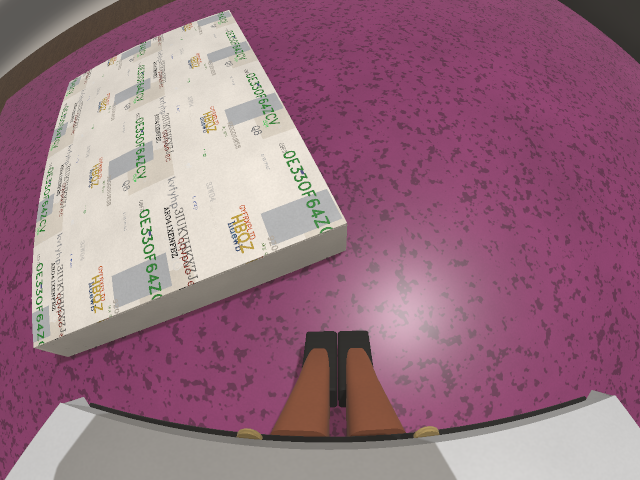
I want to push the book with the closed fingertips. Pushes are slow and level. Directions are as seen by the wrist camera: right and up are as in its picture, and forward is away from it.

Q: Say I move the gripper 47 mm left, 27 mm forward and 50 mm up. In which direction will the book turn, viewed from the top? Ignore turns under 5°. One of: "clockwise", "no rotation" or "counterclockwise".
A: no rotation
